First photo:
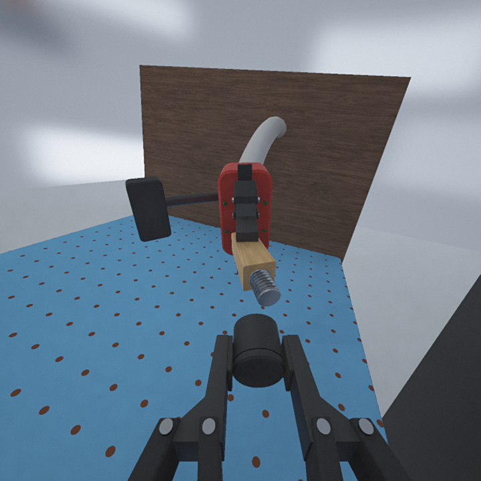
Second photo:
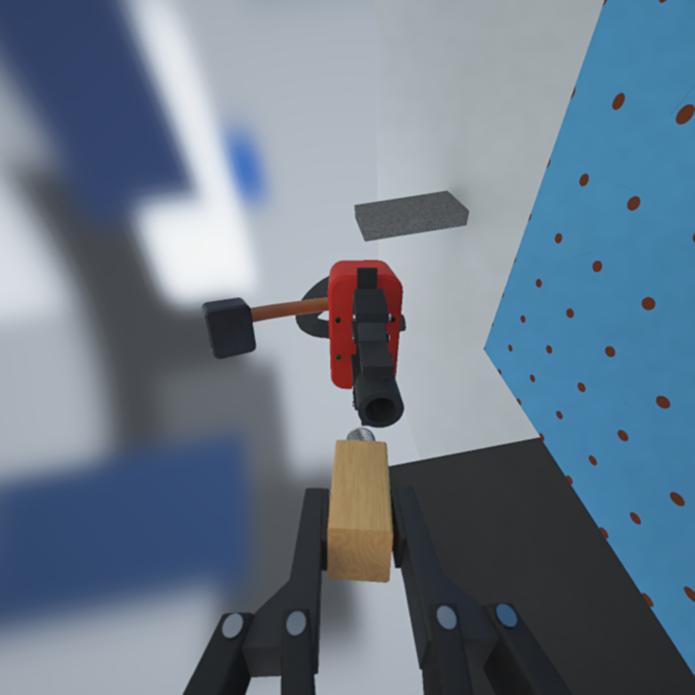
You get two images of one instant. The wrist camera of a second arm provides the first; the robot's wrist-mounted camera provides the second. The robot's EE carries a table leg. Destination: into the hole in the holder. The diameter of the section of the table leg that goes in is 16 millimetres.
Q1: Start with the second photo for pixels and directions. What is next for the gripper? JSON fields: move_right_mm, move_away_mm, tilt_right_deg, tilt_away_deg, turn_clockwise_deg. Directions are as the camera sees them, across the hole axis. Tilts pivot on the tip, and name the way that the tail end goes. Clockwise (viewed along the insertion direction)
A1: {"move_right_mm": 13.3, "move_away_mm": -7.2, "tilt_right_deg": 3, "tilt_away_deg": 14, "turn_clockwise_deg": 0}
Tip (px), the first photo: (269, 298)
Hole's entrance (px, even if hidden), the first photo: (255, 328)
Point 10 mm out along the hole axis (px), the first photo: (254, 315)
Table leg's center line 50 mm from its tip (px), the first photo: (248, 252)
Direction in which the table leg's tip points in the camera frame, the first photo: [0.24, 0.52, -0.82]
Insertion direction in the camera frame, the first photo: [0.00, 0.47, -0.89]
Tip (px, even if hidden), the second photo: (360, 440)
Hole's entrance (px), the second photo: (381, 410)
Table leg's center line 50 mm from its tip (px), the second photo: (359, 511)
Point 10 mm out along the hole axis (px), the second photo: (383, 422)
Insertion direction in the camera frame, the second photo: [-0.04, -0.46, 0.89]
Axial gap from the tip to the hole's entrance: 12.6 mm
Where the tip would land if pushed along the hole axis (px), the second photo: (359, 423)
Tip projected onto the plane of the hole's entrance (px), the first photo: (272, 314)
